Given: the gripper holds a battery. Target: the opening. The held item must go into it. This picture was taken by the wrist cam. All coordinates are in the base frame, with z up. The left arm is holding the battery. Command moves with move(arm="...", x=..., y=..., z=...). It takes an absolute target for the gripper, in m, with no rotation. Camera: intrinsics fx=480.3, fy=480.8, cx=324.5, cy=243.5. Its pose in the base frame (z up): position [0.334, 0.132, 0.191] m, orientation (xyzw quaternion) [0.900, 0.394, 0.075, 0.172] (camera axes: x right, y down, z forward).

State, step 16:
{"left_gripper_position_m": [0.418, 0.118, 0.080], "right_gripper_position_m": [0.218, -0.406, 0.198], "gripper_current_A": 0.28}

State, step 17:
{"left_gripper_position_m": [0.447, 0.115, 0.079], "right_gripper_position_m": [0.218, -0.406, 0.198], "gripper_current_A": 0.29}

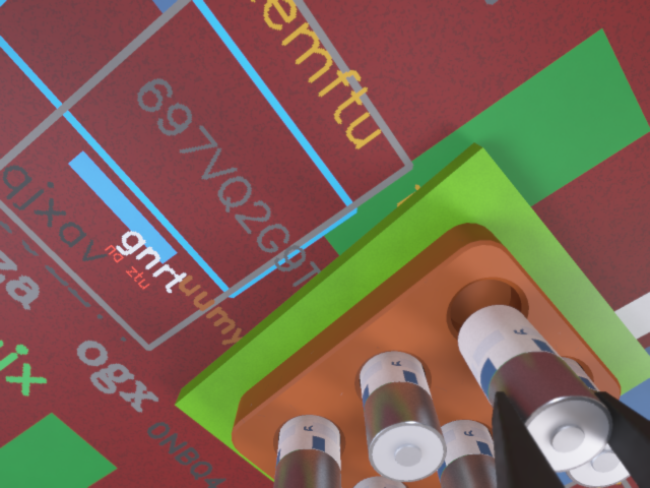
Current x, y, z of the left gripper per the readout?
[0.447, 0.115, 0.079]
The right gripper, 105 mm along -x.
move(arm="right", x=0.113, y=-0.406, z=0.198)
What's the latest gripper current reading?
0.29 A
